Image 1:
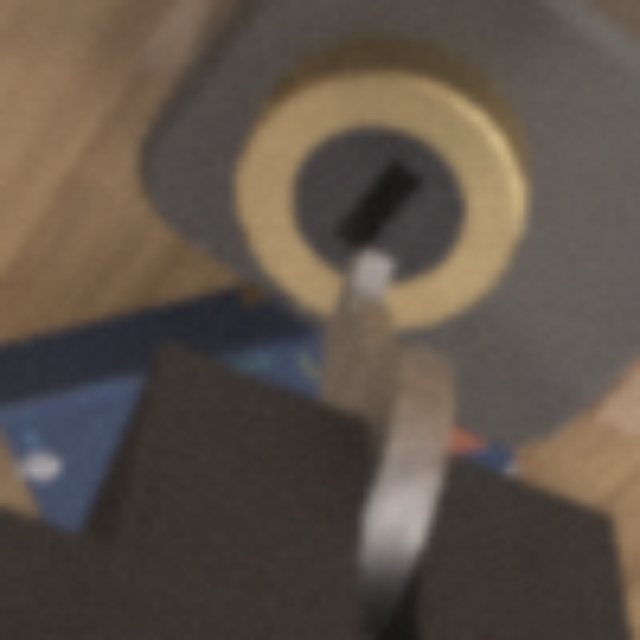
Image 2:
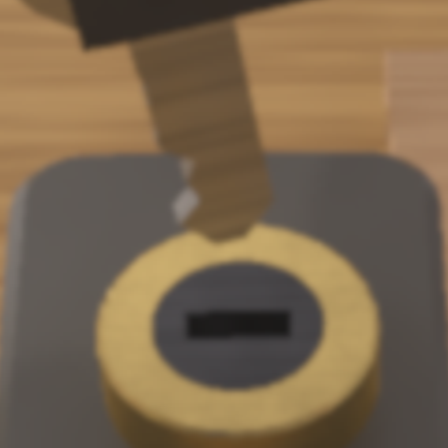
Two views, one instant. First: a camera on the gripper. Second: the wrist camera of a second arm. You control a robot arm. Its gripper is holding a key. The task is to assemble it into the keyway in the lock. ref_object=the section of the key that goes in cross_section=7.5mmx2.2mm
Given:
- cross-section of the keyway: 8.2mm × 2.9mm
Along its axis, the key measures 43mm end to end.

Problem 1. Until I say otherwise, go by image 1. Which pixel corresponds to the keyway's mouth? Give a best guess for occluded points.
[377, 207]

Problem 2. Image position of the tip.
[361, 276]

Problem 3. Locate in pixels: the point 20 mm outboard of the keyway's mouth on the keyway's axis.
[337, 347]

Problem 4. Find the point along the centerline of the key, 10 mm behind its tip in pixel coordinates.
[357, 344]

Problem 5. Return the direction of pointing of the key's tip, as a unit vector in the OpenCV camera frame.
[0.01, -0.54, 0.84]

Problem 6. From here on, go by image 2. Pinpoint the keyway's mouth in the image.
[238, 324]

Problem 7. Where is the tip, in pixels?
[228, 232]

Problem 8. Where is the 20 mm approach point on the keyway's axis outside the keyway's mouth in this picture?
[224, 146]

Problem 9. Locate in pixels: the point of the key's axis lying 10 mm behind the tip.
[204, 133]

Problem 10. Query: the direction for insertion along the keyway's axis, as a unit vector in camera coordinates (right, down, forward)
[-0.11, 0.63, 0.77]

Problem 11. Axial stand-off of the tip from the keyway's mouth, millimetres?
10.6 mm

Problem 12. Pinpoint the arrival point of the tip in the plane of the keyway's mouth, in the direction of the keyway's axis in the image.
[235, 323]

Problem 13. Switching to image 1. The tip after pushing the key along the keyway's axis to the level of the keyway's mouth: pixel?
[381, 206]

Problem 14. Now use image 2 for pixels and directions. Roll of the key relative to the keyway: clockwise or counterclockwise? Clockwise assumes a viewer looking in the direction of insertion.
Counterclockwise

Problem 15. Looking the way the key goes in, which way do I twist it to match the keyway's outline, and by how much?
Clockwise, 13°

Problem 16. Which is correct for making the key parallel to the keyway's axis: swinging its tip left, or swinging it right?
Left

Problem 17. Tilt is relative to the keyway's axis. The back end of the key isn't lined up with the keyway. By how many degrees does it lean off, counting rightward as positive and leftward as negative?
-6°

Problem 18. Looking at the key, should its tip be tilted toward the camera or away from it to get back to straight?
away

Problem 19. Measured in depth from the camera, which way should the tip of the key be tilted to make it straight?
Away from the camera

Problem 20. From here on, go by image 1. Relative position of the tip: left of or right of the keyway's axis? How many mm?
Right, 0.2 mm
